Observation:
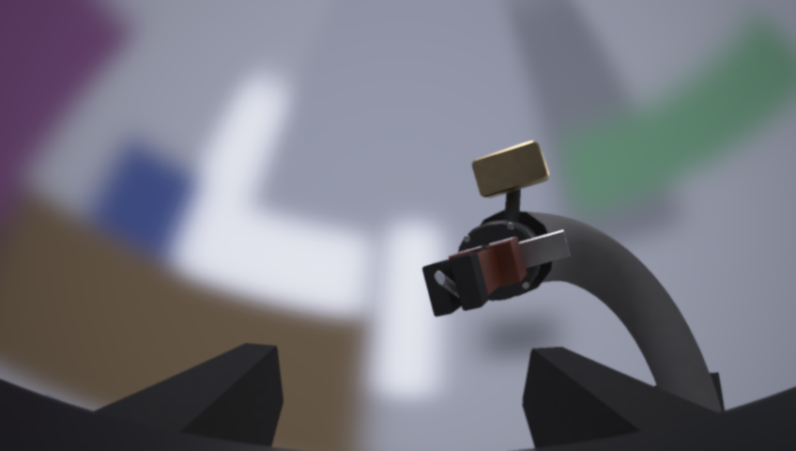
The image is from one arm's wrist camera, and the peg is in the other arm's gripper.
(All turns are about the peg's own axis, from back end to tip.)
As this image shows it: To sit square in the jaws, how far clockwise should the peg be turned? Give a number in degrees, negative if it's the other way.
20
